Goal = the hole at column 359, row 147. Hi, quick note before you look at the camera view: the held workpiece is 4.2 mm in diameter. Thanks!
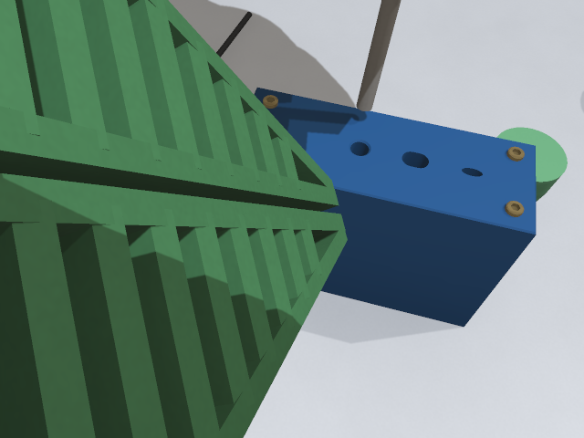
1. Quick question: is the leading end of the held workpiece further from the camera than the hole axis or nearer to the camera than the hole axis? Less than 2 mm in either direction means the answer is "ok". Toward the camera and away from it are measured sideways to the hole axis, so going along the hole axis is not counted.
Further
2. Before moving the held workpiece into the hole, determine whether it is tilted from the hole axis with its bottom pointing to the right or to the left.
Left
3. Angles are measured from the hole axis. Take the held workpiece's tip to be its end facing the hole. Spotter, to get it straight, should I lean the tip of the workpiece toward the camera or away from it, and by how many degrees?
Away from the camera, 9°
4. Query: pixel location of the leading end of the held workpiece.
(364, 106)
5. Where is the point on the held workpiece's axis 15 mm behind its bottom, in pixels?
(377, 55)
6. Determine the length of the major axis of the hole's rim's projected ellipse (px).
19
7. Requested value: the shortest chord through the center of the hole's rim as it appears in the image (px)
14
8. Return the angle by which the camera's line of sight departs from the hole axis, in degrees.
43
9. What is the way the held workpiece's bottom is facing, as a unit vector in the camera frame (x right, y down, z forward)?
[-0.11, 0.68, 0.73]
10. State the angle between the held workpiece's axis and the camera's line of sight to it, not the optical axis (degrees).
56
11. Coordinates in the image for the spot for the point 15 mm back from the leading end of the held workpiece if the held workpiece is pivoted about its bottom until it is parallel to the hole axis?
(373, 60)
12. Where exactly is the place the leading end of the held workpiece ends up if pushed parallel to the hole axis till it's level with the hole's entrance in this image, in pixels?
(361, 118)
